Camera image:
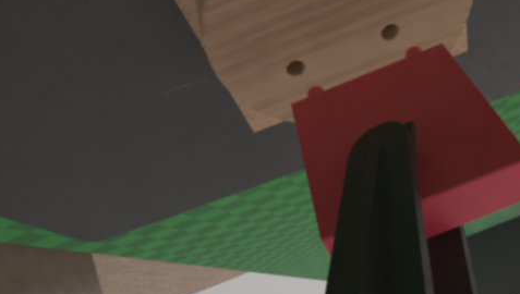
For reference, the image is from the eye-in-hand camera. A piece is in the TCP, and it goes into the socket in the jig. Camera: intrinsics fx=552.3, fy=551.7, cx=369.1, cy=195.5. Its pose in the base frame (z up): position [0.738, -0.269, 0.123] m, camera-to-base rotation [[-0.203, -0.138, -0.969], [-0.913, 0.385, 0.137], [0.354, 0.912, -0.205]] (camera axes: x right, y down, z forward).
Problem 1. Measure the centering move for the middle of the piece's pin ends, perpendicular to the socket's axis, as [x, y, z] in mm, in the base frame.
[0.7, 3.3, -0.1]
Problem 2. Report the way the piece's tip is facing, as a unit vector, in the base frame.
[-0.61, 0.06, -0.79]
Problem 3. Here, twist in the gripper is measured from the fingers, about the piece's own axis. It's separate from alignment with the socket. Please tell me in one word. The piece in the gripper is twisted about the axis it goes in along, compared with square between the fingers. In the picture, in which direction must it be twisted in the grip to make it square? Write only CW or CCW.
CCW
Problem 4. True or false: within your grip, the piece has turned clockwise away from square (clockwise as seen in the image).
True
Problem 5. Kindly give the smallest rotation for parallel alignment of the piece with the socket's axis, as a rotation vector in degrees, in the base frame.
[-1, -17, -1]
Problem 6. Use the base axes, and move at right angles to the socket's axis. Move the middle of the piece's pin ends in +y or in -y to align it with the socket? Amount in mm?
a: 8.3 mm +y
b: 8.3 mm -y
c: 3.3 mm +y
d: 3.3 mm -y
c
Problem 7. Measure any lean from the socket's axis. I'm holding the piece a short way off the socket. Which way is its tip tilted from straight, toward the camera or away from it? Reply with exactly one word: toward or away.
away
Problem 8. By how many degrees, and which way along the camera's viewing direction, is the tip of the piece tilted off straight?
17° away from the camera
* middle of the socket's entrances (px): [343, 50]
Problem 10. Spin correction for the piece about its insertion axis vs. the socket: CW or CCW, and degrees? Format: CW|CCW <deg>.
CW 2
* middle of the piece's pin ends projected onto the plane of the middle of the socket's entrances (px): [352, 47]
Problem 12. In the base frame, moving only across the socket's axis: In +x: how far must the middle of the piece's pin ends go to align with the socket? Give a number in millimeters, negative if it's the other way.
0.7
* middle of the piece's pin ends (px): [364, 73]
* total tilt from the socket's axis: 17°
